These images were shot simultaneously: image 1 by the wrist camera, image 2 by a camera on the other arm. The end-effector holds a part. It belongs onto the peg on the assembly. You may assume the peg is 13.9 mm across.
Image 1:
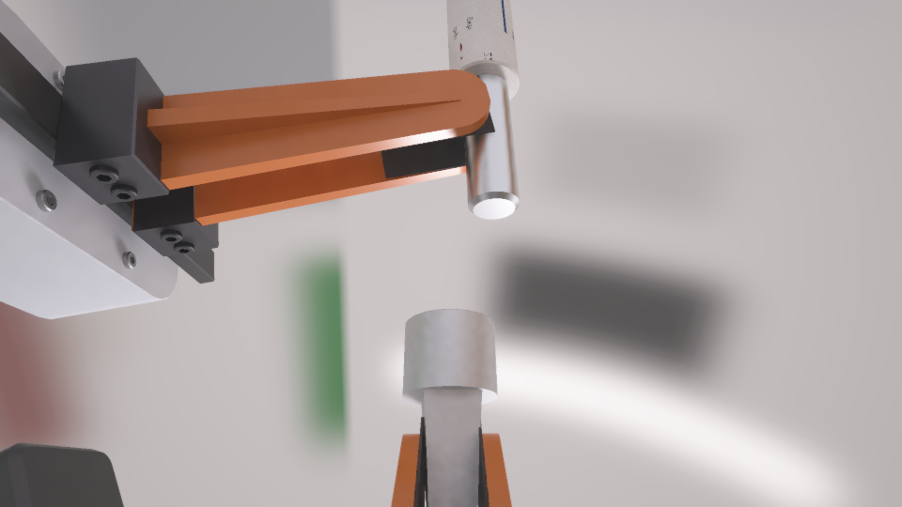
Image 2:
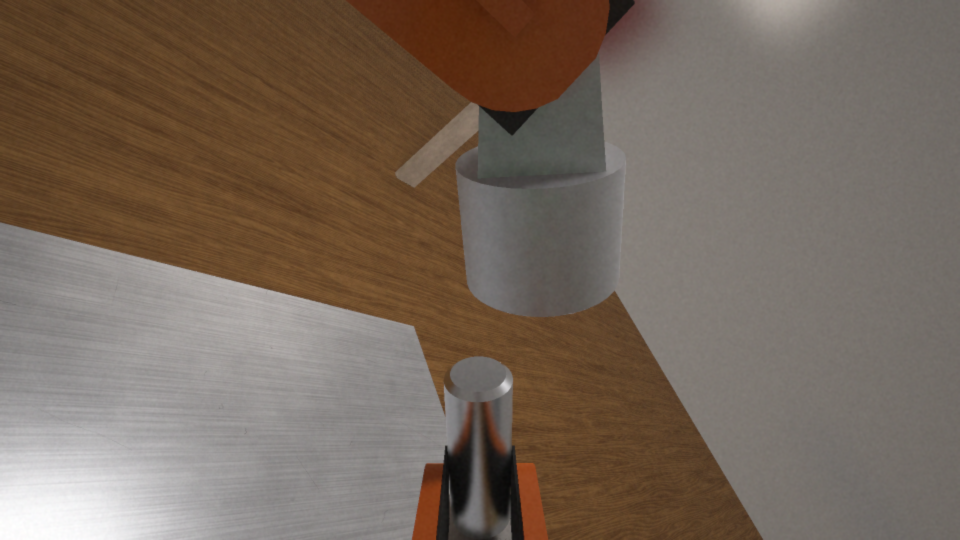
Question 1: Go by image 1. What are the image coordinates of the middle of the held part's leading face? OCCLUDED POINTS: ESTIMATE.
(449, 325)
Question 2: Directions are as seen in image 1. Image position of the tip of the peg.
(494, 209)
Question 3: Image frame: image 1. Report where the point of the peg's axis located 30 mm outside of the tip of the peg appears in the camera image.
(502, 317)
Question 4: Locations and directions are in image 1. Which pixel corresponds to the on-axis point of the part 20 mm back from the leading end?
(450, 403)
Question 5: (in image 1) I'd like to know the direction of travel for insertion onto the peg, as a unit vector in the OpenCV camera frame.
[-0.03, -0.91, 0.42]
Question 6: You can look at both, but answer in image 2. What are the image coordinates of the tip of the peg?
(478, 373)
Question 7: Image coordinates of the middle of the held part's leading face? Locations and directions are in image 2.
(541, 275)
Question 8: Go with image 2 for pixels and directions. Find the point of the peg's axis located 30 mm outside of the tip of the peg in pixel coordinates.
(475, 235)
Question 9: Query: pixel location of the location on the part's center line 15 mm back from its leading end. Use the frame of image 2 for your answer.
(539, 183)
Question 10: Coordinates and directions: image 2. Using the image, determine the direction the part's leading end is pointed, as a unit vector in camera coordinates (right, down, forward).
[0.07, 0.87, 0.49]
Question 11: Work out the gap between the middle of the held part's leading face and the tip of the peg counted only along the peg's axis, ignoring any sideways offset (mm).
29
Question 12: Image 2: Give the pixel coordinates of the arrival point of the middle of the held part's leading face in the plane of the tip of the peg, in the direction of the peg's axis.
(535, 416)
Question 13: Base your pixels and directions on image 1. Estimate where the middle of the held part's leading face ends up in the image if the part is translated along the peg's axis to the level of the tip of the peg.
(446, 227)
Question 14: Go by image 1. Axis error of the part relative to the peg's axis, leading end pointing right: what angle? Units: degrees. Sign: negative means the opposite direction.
1
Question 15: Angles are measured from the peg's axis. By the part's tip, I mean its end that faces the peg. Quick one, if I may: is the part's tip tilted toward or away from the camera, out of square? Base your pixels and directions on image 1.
Away
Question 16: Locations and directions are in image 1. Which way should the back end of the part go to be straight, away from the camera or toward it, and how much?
Away from the camera, 4 degrees.
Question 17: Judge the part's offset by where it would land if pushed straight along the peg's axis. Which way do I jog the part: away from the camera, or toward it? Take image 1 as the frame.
toward
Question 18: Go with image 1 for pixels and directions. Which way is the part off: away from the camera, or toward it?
away
